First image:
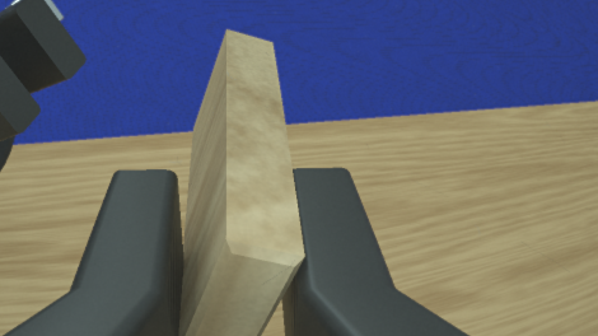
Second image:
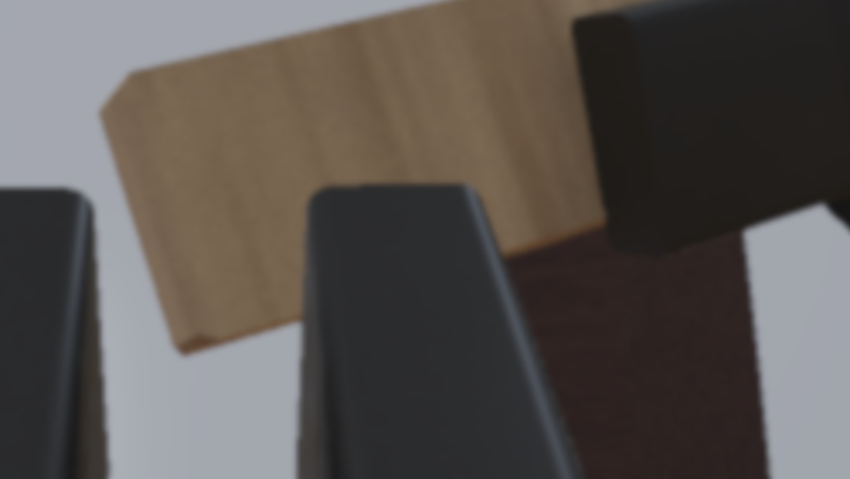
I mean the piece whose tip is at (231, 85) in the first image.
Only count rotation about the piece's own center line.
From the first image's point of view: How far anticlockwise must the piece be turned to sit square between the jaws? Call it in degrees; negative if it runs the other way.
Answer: 18
